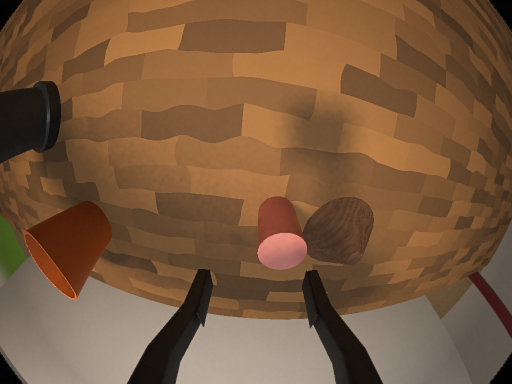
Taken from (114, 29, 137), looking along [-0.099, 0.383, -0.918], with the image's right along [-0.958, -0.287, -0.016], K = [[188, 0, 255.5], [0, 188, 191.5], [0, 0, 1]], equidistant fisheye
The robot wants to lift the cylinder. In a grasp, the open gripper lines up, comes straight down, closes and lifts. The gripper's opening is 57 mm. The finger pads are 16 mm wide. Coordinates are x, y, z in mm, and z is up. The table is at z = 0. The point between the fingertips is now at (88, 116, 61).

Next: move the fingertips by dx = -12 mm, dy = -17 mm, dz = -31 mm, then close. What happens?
It's held firmly, and lifts cleanly.

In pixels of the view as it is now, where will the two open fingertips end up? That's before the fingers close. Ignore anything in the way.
(240, 234) and (320, 234)

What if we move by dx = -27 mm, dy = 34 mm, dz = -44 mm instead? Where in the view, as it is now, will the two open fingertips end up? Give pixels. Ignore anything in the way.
(244, 271) and (305, 270)

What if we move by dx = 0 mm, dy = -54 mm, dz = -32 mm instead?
(237, 180) and (327, 181)

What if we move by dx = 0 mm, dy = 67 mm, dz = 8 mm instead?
(200, 328) and (268, 332)

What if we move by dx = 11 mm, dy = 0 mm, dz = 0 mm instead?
(195, 273) and (288, 276)

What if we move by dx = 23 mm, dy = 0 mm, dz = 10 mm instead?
(171, 279) and (269, 286)

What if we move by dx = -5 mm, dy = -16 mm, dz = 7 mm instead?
(223, 272) and (326, 270)

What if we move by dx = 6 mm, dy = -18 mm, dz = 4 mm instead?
(204, 260) and (308, 261)

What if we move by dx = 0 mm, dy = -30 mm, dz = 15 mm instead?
(214, 263) and (335, 261)
